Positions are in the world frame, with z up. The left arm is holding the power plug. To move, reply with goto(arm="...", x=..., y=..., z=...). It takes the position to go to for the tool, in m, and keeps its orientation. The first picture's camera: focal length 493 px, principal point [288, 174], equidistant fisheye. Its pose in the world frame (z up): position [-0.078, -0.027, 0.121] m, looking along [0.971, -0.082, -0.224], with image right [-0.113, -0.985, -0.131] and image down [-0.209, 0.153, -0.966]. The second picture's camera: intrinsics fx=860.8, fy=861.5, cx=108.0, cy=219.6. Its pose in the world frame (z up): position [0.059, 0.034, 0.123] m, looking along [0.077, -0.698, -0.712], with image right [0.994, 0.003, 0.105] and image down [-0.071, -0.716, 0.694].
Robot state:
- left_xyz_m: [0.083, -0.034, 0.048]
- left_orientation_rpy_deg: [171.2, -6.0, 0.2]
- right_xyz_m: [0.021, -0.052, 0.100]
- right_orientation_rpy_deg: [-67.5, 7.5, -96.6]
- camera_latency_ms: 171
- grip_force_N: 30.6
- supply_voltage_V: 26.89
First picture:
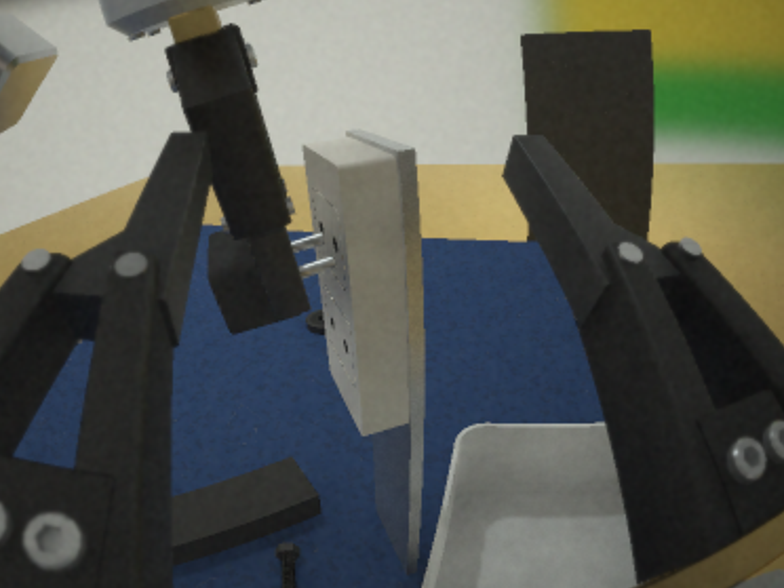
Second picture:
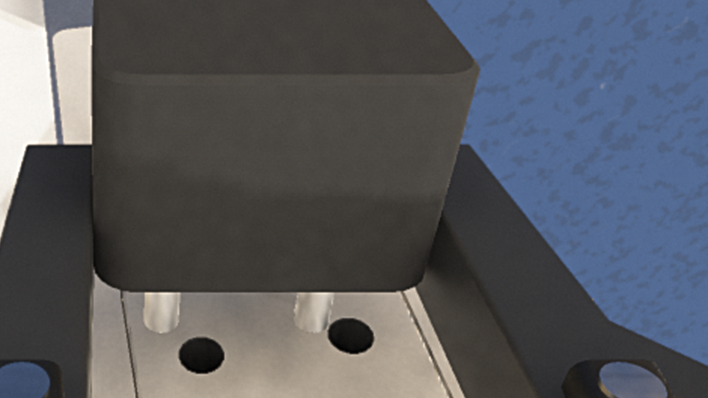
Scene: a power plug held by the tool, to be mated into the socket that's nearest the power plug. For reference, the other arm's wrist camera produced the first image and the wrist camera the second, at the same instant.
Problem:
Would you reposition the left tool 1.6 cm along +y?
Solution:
goto(arm="left", x=0.083, y=-0.018, z=0.048)
